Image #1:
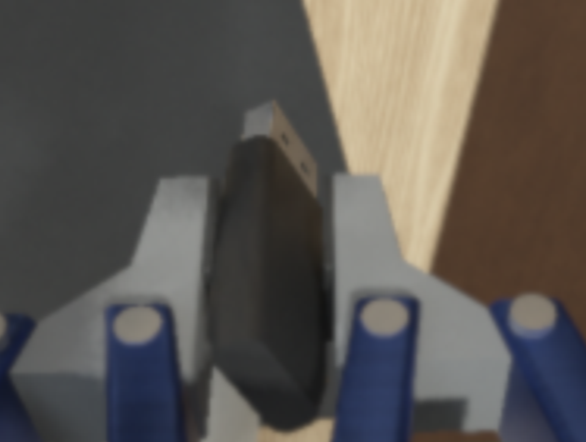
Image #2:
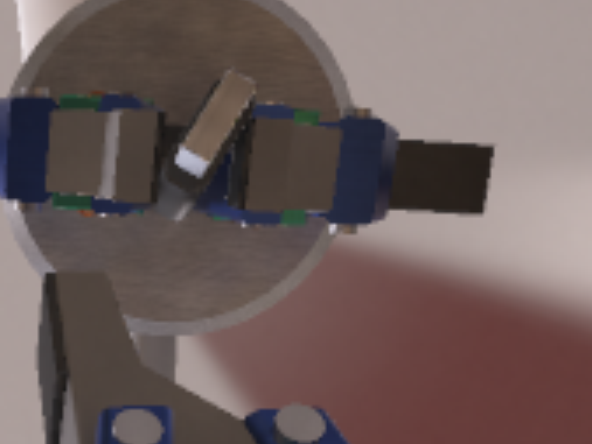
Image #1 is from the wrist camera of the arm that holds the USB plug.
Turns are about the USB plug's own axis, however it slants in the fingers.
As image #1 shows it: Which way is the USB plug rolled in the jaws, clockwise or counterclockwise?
Counterclockwise
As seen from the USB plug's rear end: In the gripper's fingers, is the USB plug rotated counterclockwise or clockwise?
Counterclockwise
